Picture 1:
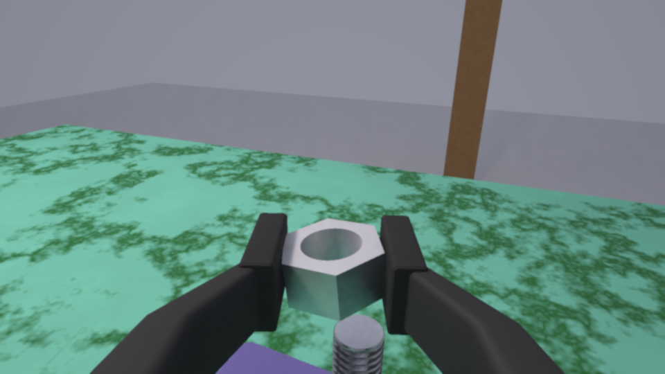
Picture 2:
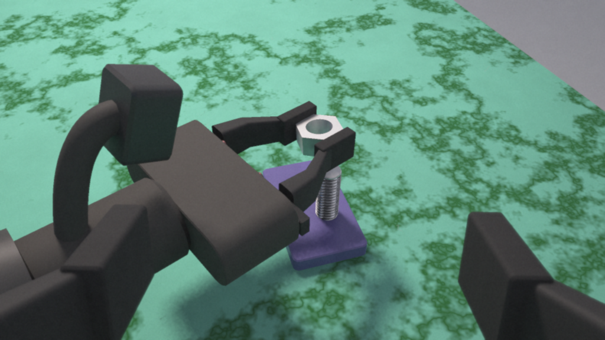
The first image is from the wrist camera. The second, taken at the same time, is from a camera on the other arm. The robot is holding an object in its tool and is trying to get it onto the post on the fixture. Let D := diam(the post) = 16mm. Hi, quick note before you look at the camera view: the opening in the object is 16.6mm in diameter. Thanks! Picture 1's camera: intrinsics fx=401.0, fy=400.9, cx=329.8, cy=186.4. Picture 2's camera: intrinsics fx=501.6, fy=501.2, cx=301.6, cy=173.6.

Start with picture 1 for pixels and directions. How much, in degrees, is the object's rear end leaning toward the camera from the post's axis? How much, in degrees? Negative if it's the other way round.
1

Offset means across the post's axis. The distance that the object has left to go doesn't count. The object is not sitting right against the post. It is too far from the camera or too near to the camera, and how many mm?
Too near to the camera, by 2.8 mm.

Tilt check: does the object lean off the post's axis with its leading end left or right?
right

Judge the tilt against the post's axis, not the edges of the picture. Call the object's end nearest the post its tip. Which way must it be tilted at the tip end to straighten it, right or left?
left
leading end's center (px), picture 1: (335, 285)
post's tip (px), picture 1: (358, 330)
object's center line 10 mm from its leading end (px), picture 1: (332, 254)
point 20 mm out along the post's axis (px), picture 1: (361, 274)
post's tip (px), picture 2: (329, 170)
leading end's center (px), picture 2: (319, 144)
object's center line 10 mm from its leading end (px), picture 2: (319, 131)
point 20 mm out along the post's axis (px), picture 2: (331, 146)
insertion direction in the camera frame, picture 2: [-0.01, 0.73, 0.68]
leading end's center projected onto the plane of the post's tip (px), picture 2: (318, 165)
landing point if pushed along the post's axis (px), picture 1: (334, 336)
